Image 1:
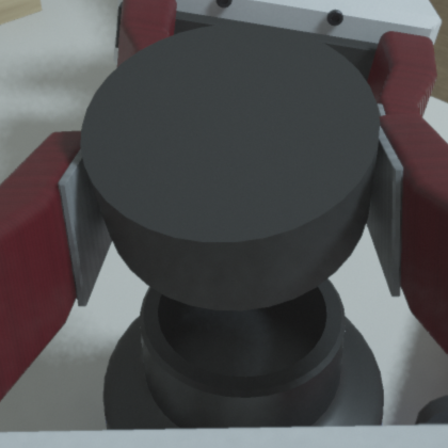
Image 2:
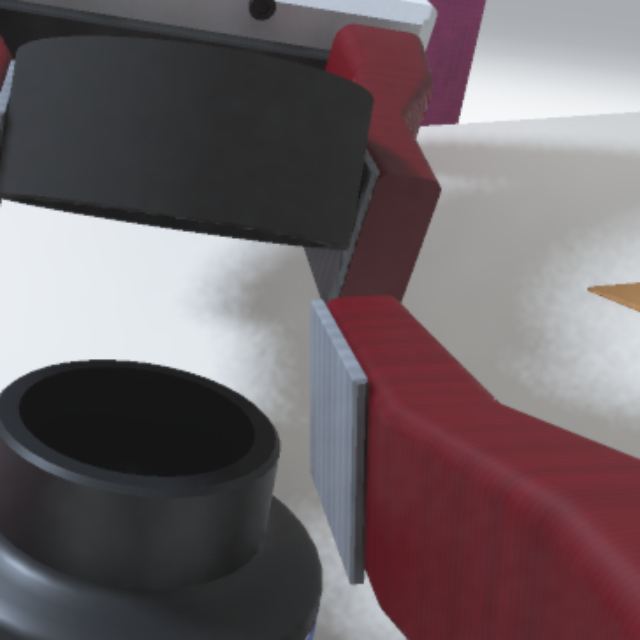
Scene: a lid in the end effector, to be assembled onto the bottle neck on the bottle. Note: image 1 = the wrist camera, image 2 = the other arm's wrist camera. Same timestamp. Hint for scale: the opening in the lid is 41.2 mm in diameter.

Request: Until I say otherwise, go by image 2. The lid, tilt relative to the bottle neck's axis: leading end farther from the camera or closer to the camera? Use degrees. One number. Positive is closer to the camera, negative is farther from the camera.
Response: 17.3

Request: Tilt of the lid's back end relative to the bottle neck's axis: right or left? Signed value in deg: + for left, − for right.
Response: -1.4
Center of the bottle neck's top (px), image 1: [241, 306]
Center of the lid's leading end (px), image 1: [235, 190]
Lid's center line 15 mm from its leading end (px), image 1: [229, 131]
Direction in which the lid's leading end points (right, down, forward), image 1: [0.09, 0.70, 0.71]
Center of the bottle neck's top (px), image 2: [136, 416]
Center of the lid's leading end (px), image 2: [169, 223]
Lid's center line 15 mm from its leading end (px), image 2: [187, 109]
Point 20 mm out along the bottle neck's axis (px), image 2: [154, 280]
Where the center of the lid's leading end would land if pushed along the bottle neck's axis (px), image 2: [143, 415]
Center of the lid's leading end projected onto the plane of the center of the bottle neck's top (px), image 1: [236, 307]
